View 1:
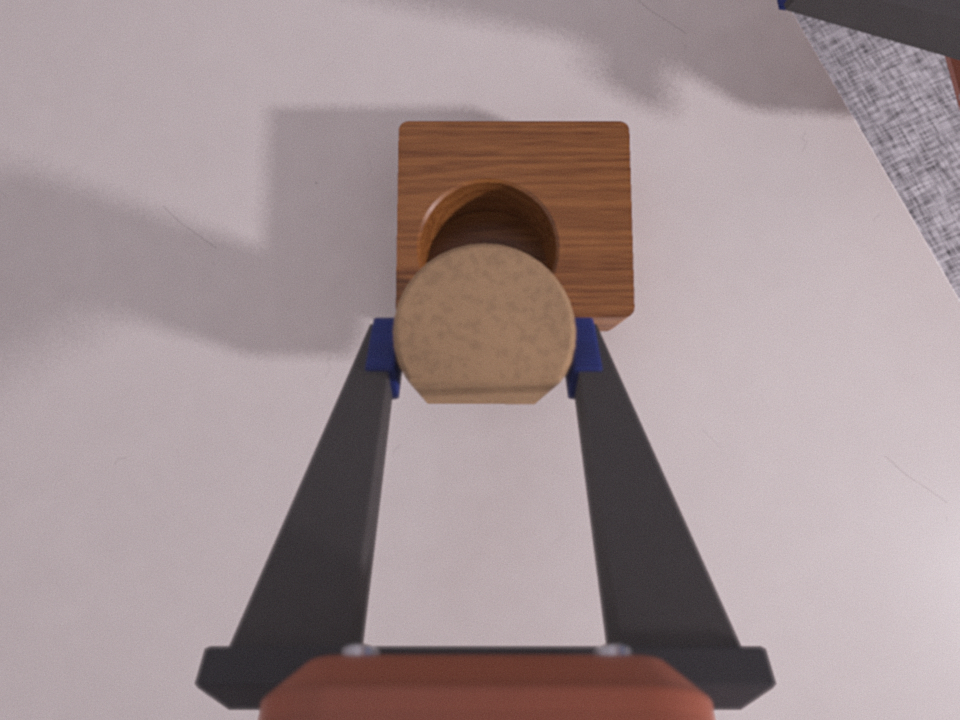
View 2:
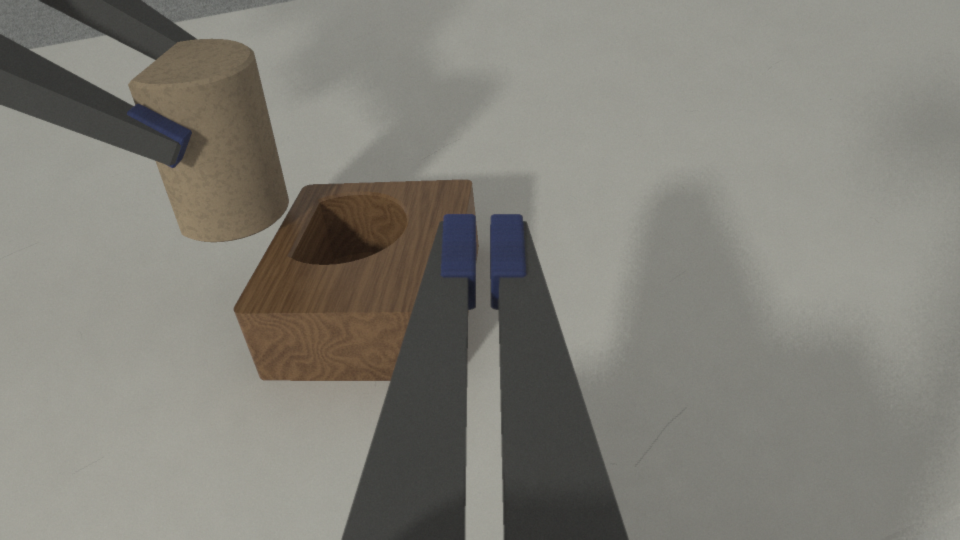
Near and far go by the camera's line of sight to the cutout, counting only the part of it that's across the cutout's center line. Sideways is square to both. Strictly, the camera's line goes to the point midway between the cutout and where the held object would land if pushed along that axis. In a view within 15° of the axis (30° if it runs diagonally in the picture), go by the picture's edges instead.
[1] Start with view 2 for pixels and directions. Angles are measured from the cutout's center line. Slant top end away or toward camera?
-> away
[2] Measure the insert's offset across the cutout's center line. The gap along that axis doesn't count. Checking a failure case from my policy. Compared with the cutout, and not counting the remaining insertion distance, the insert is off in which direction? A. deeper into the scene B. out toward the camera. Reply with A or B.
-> A
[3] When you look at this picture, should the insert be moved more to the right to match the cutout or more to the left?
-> right
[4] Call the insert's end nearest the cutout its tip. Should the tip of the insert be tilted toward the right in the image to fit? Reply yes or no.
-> yes
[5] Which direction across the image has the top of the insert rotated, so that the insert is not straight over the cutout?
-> Right
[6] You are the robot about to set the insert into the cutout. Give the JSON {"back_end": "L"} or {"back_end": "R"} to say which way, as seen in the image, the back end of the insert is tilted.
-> {"back_end": "R"}
